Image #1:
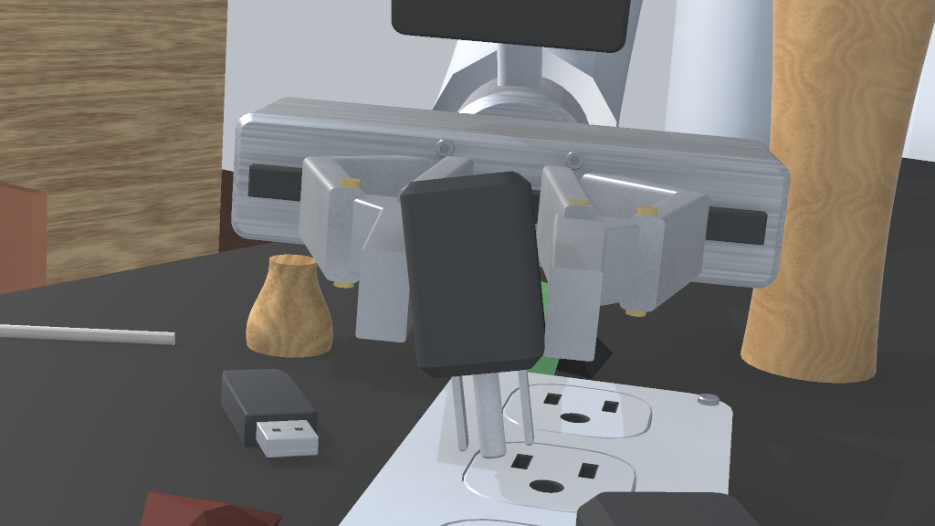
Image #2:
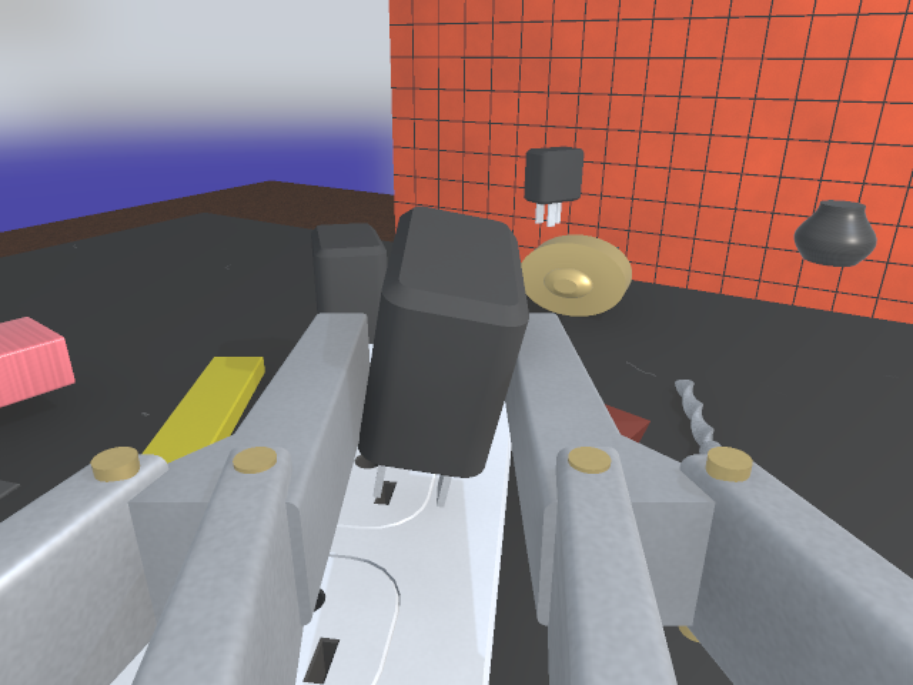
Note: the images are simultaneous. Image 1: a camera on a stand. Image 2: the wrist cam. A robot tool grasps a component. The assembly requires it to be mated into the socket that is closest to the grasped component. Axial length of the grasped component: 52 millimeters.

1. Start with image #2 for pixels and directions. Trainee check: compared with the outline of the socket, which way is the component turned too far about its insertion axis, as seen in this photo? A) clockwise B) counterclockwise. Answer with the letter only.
B

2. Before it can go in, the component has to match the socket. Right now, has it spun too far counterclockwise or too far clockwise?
counterclockwise

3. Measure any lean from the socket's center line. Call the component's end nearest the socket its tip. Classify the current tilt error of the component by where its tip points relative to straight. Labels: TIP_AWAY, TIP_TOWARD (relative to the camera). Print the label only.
TIP_AWAY

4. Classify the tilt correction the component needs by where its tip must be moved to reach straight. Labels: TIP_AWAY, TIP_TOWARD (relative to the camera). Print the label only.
TIP_TOWARD

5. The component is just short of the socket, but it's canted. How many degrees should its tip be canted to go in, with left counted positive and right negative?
-10°

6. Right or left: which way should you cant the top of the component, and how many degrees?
Left, 10 degrees

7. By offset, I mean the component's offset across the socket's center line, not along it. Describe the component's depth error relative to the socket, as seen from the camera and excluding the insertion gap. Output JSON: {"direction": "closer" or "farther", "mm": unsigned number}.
{"direction": "closer", "mm": 4}

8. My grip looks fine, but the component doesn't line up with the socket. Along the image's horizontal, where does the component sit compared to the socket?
To the right of it.
